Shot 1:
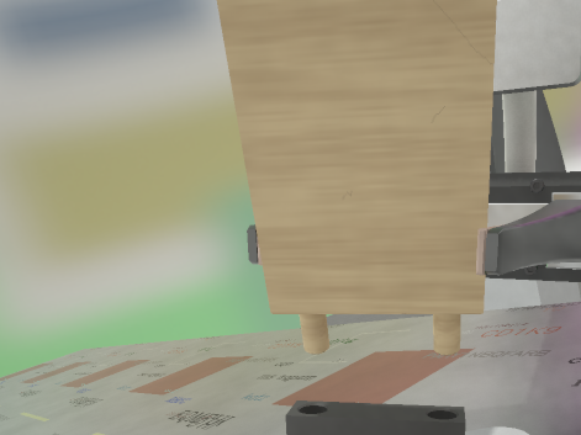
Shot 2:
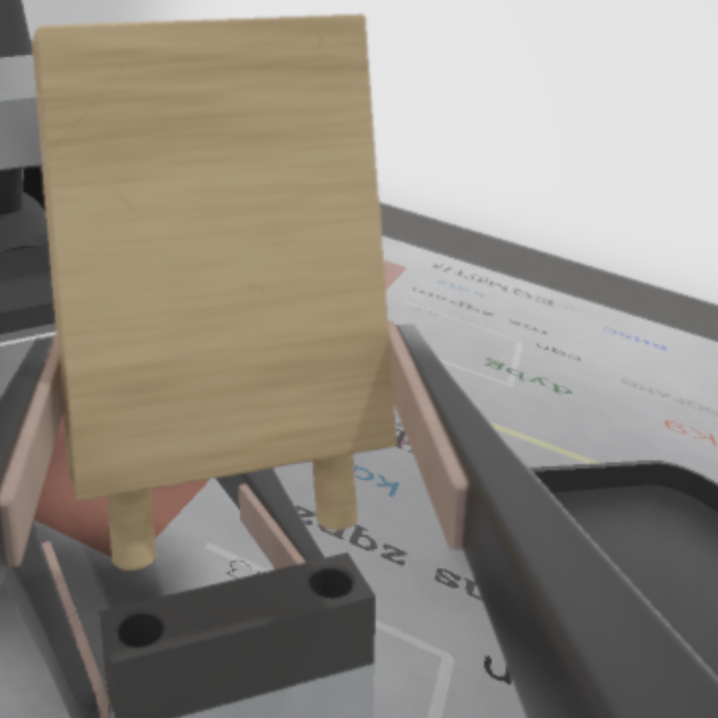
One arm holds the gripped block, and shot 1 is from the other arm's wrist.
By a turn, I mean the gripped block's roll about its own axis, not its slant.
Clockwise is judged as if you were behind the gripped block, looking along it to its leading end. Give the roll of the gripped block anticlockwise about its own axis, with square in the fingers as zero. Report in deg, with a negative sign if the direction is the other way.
14.5

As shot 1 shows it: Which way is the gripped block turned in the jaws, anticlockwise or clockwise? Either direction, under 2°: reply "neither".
Anticlockwise

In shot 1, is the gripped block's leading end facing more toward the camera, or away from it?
Away

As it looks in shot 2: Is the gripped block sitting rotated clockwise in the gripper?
No
